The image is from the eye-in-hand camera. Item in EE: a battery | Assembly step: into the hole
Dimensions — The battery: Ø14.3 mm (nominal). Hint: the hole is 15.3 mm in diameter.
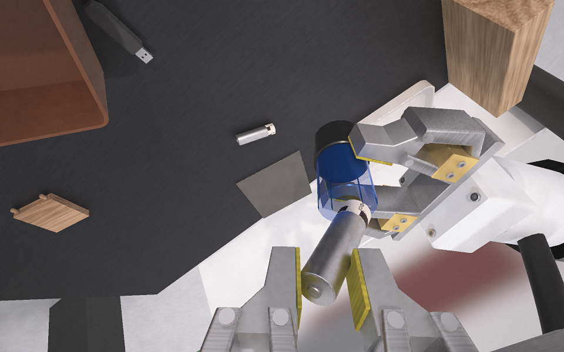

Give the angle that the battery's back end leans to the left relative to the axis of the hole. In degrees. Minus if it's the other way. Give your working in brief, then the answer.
Leading end at (355, 212)
50 mm back along its center line: (315, 290)
If it were straight, that would be at (374, 325)
The difference has a component of 52.8 px to the left
At about 3.02 px/mm, that's 52.8 / 3.02 = 17.5 mm
Its back end leans asin(17.5 / 50) = 20° that way, so its leading end points to the right
Final answer: 20

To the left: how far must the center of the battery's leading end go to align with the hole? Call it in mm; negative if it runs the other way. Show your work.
Leading end at (355, 212), hole at (347, 206)
Gap along the axis ≈ 3.5 mm
Pushed straight in, it lands at (354, 206)
Its miss has a component of 7.4 px to the right
Scale that way ≈ 2.12 px/mm
Offset = 7.4 / 2.12 = 3.5 mm
Final answer: 3.5

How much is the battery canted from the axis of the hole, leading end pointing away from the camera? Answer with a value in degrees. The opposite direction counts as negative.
19

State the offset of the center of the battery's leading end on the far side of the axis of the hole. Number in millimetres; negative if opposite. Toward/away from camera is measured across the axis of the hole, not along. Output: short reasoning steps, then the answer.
Leading end at (355, 212), hole at (347, 206)
Gap along the axis ≈ 3.5 mm
Pushed straight in, it lands at (354, 206)
Its miss has a component of 1.6 px further from the camera
Scale that way ≈ 1.37 px/mm
Offset = 1.6 / 1.37 = 1.2 mm
Final answer: 1.2
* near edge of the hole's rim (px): (345, 195)
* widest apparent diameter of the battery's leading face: 31 px
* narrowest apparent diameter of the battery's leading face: 24 px
